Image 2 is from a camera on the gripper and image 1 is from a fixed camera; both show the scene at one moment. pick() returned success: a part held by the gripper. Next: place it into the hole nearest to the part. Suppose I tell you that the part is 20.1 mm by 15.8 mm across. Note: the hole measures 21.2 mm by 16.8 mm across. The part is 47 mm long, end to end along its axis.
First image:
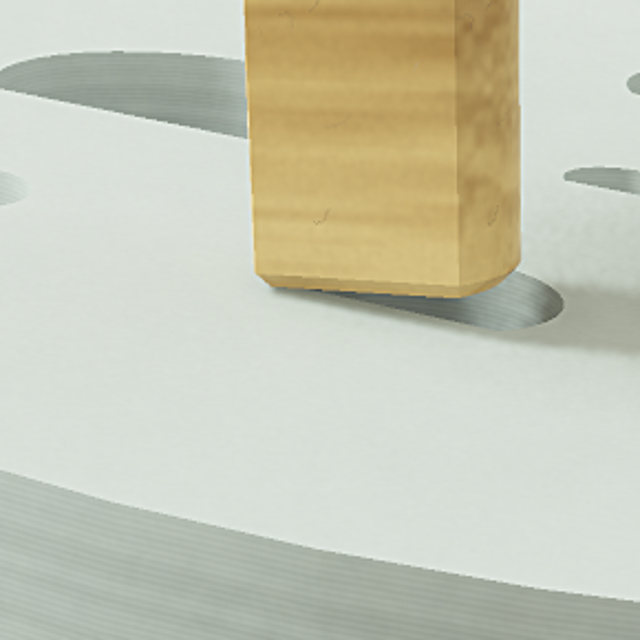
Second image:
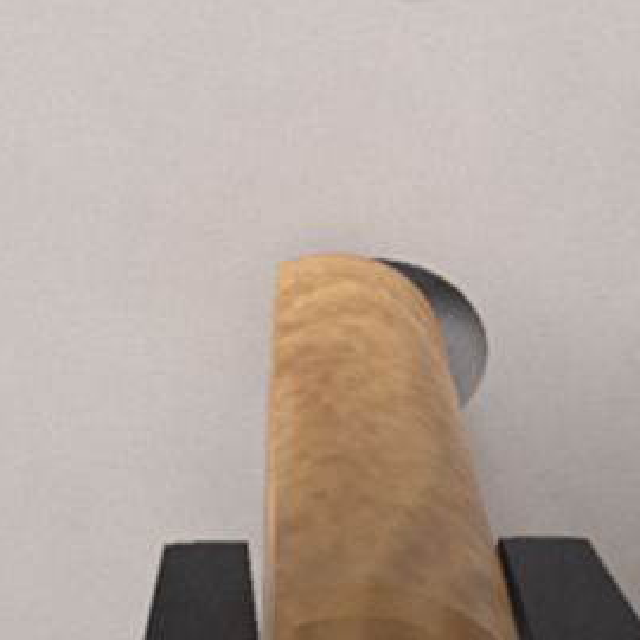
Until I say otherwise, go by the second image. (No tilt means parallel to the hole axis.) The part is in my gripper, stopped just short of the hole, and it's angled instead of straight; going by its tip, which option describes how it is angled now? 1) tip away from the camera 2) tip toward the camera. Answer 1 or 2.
1
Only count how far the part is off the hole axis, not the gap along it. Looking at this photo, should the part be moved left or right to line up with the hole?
It should be moved right.
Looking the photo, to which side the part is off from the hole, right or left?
Left
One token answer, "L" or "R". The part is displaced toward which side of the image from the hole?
L
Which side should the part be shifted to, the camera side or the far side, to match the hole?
The far side, 2 mm.
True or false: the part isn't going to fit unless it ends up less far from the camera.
False
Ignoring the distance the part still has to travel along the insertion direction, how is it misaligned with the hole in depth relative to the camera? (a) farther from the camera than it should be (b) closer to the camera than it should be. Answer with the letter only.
b
